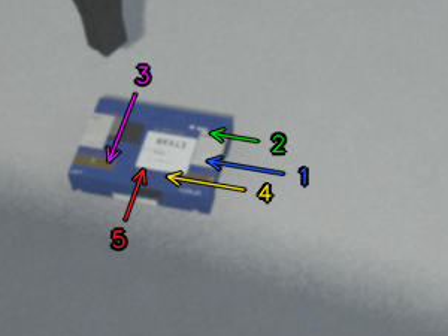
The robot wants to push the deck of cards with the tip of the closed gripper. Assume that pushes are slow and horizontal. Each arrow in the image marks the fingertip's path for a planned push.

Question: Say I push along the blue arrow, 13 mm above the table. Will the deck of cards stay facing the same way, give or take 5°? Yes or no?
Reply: Yes
